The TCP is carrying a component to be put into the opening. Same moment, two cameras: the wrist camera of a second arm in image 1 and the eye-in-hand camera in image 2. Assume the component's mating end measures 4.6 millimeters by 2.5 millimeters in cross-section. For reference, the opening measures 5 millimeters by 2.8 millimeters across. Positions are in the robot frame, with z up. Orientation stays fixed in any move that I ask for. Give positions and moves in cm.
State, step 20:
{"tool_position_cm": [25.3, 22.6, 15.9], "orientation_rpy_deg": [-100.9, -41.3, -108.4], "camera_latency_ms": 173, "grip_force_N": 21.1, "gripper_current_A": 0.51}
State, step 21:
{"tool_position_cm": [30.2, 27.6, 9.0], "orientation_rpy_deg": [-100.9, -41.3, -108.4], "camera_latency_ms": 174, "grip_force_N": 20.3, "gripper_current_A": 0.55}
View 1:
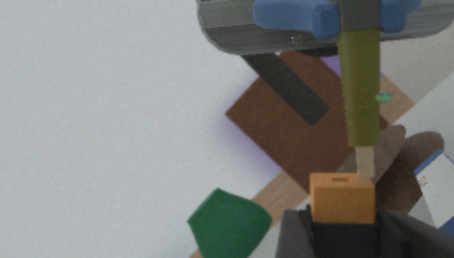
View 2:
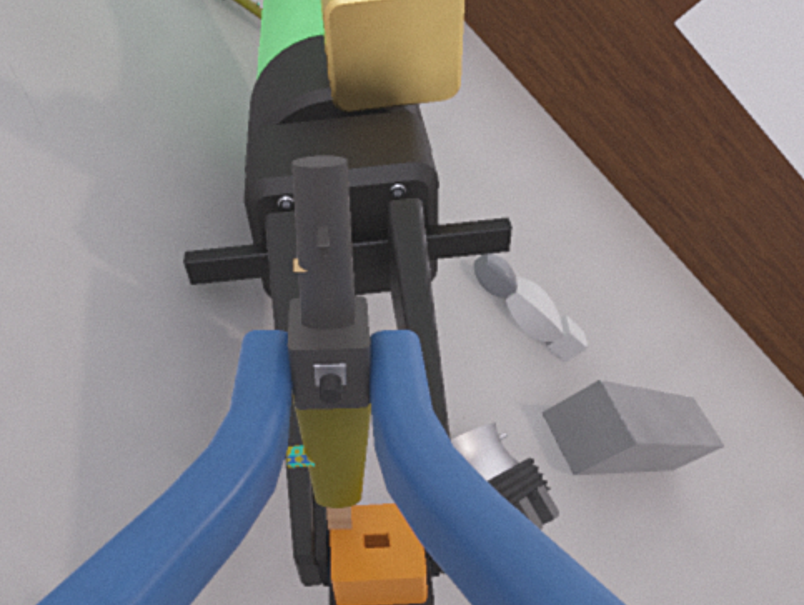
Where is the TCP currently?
[30.2, 27.6, 9.0]

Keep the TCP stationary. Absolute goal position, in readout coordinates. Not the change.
[30.2, 27.6, 9.0]
